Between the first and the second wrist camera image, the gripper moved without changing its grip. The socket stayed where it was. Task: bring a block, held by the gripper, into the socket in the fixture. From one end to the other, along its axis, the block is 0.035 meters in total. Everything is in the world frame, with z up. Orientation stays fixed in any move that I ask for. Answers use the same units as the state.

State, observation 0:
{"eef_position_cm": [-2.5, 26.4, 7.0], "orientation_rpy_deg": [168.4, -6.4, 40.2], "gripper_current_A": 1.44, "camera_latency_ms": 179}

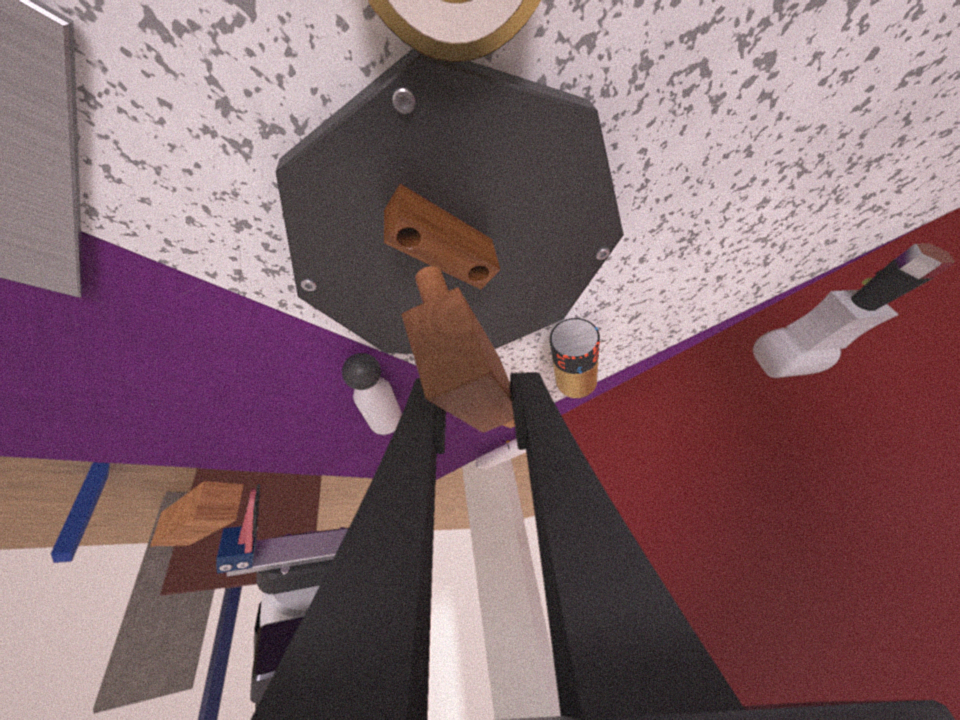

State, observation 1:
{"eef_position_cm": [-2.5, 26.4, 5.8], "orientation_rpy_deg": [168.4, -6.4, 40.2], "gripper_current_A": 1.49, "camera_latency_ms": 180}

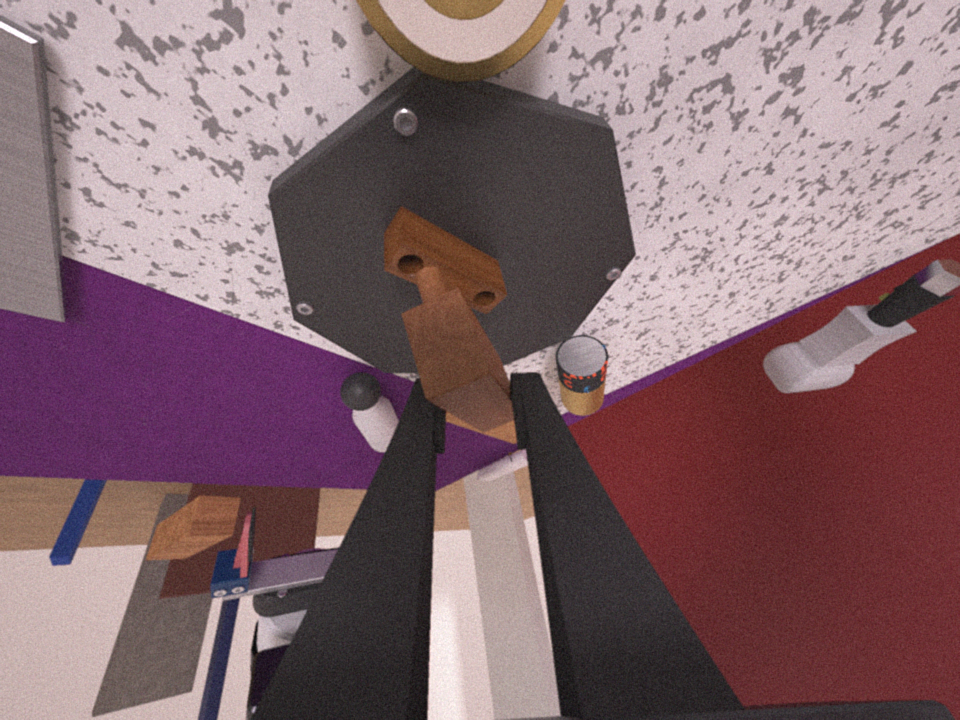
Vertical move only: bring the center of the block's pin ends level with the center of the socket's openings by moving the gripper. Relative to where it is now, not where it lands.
[0.0, 0.0, -0.6]

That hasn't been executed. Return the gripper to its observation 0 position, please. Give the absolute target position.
[-2.5, 26.4, 7.0]

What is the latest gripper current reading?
1.49 A
